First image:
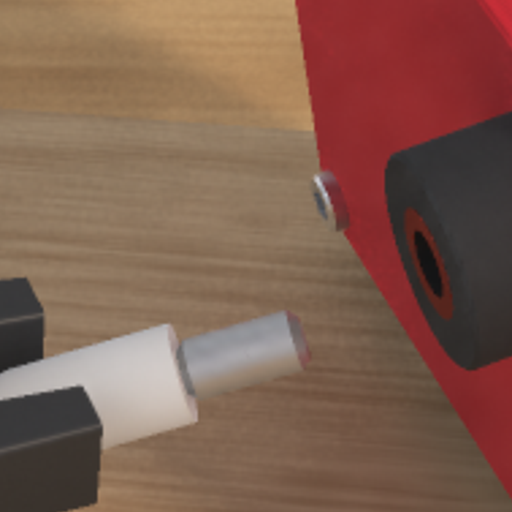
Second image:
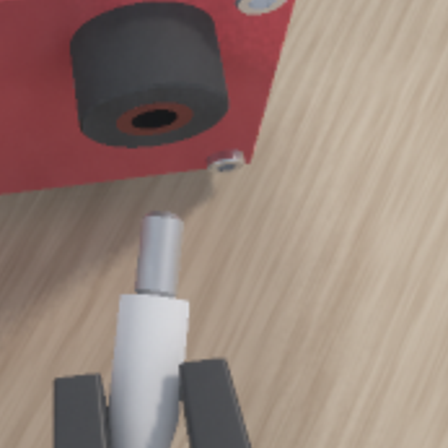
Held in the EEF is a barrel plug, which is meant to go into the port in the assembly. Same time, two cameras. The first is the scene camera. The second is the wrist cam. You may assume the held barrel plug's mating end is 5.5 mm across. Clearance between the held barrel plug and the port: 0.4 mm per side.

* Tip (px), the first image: (304, 337)
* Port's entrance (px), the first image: (428, 263)
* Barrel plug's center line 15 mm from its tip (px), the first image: (138, 385)
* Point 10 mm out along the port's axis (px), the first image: (322, 302)
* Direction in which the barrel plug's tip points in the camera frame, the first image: [0.96, -0.28, 0.00]
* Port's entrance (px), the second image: (154, 119)
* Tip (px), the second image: (163, 214)
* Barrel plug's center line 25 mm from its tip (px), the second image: (143, 411)
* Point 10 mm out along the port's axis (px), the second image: (165, 190)
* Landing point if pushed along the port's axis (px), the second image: (150, 130)
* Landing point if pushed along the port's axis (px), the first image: (430, 290)
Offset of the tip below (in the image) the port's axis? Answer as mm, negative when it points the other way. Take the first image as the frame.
2.2
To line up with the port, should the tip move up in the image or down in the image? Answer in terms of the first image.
Up
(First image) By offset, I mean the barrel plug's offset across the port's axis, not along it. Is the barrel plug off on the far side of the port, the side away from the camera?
Yes
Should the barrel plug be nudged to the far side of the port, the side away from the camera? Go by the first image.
No
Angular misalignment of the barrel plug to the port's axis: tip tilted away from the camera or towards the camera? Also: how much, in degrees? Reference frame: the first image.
Towards, 15.3°
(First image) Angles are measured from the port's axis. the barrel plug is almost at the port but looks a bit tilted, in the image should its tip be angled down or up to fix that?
its tip should be angled up.
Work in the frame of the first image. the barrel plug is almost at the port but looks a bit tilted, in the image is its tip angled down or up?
its tip is angled down.
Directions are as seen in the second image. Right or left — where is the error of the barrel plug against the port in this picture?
Left
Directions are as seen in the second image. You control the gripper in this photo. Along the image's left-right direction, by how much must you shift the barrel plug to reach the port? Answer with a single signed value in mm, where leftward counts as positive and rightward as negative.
-0.7 mm
